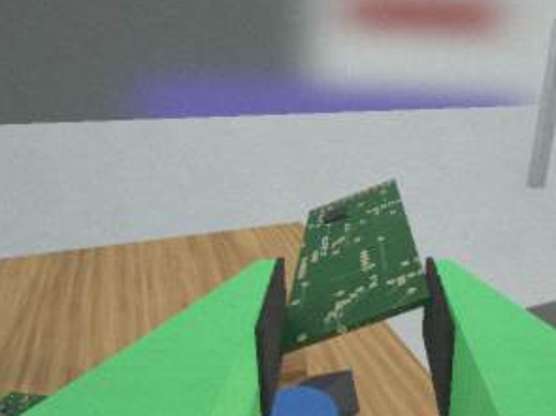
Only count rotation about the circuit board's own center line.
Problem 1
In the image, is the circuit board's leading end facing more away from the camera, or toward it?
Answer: away
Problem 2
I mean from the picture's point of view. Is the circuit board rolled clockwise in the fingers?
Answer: no
